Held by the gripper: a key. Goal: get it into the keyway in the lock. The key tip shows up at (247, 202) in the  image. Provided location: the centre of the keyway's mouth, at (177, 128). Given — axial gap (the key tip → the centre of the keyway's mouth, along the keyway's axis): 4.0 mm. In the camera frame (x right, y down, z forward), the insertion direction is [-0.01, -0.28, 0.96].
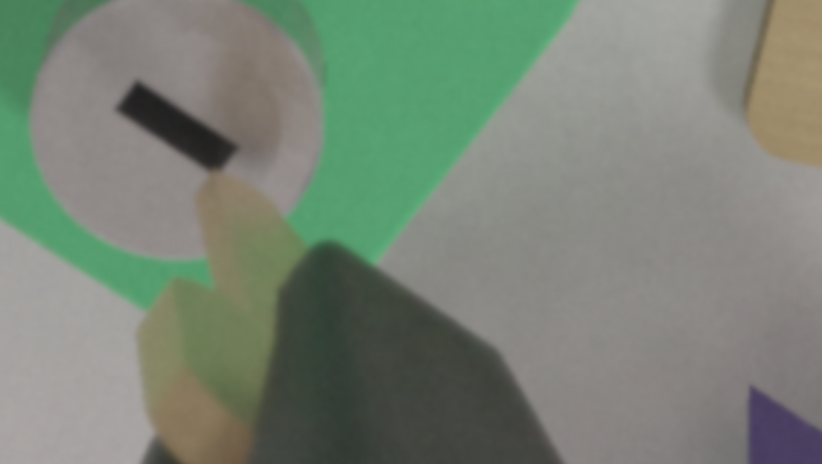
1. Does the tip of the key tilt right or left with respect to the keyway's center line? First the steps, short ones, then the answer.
Tip at (247, 202)
10 mm back along its center line: (261, 249)
If it were straight, that would be at (243, 272)
The difference has a component of 15.6 px right
At about 16.38 px/mm, that's 15.6 / 16.38 = 1.0 mm
Its back end leans asin(1.0 / 10) = 6° that way, so its tip points left
Answer: Left
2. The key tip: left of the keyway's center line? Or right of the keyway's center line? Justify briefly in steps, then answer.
Tip at (247, 202), keyway at (177, 128)
Gap along the axis ≈ 4.0 mm
Pushed straight in, it lands at (249, 176)
Its miss has a component of 76.5 px right
Scale that way ≈ 15.21 px/mm
Offset = 76.5 / 15.21 = 5.0 mm
Answer: Right
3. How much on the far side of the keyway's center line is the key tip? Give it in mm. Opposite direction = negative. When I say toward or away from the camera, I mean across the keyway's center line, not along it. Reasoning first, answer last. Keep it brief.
Tip at (247, 202), keyway at (177, 128)
Gap along the axis ≈ 4.0 mm
Pushed straight in, it lands at (249, 176)
Its miss has a component of 42.1 px farther from the camera
Scale that way ≈ 14.02 px/mm
Offset = 42.1 / 14.02 = 3.0 mm
Answer: 3.0
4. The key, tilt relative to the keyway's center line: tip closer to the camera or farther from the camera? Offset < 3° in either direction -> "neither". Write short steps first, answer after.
Tip at (247, 202)
10 mm back along its center line: (261, 249)
If it were straight, that would be at (243, 272)
The difference has a component of 23.5 px closer to the camera
At about 14.94 px/mm, that's 23.5 / 14.94 = 1.6 mm
Its back end leans asin(1.6 / 10) = 9° that way, so its tip points farther from the camera
Answer: Farther
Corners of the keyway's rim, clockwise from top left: (136, 78), (240, 146), (216, 177), (113, 109)
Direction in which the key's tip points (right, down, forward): [-0.12, -0.14, 0.98]
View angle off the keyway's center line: 24°
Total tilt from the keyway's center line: 11°
